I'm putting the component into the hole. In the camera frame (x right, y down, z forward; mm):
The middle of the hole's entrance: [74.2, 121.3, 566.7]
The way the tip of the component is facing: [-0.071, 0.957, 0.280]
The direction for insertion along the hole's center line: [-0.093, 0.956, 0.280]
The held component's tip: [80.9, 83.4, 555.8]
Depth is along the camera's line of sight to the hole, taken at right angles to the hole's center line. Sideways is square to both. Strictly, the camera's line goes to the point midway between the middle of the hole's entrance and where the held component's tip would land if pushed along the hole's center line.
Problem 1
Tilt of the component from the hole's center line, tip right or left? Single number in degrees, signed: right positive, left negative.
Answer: 1
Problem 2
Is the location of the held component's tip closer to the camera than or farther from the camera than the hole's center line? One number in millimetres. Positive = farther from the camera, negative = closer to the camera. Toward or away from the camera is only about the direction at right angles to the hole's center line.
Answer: 0.7
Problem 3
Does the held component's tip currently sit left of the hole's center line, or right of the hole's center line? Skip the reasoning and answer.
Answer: Right
